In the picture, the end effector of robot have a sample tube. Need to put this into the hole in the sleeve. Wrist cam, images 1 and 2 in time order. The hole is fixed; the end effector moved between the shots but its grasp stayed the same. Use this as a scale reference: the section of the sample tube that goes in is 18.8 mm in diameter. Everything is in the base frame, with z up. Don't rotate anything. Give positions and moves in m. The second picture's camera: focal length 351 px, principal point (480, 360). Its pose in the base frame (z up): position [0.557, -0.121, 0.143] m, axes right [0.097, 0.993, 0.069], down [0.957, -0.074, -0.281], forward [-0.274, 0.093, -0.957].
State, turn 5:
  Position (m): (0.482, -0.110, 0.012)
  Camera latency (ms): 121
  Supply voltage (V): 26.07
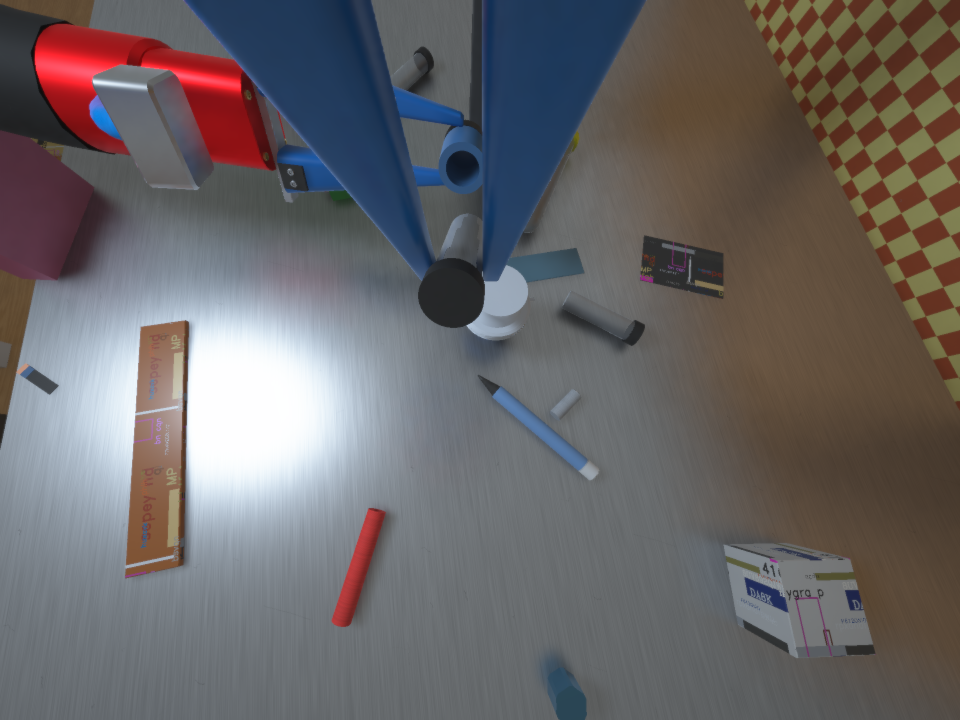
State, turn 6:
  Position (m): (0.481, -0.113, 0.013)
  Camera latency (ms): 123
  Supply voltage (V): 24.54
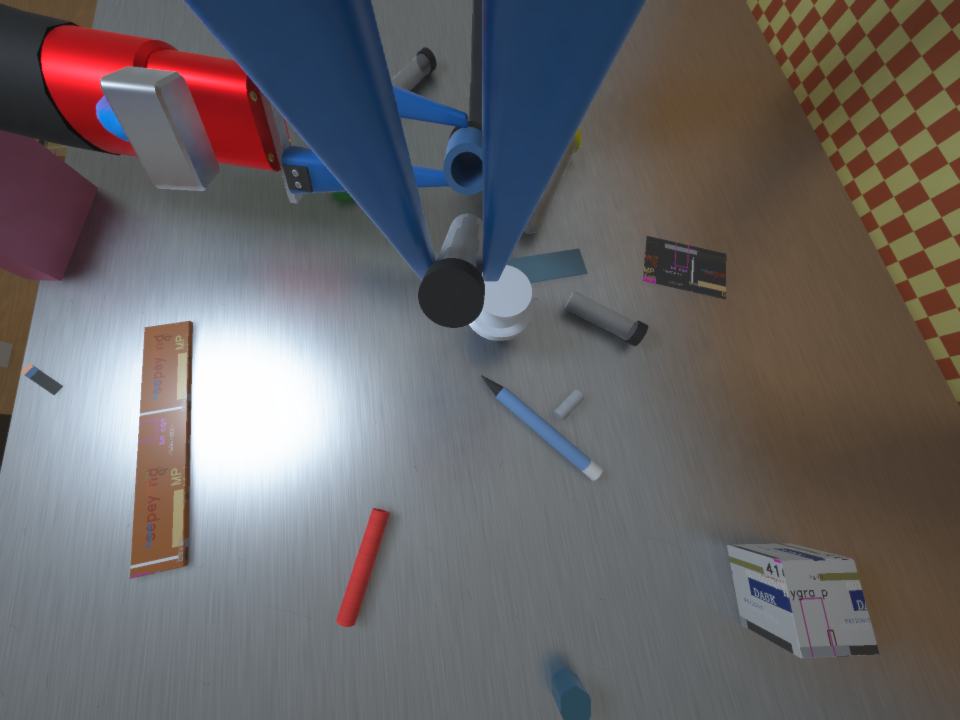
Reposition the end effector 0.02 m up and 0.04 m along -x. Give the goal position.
(0.441, -0.113, 0.033)

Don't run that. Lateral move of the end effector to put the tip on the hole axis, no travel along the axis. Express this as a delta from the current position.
(-0.002, -0.003, 0.004)
